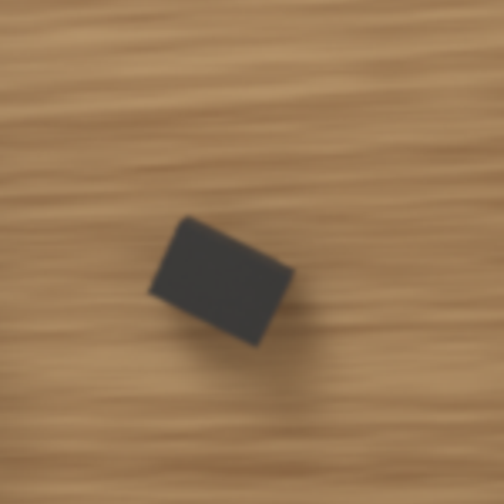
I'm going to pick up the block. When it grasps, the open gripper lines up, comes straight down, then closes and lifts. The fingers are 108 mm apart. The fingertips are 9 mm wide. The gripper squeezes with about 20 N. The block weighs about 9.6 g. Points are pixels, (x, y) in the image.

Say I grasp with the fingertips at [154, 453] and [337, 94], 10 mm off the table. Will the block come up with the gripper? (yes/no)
yes
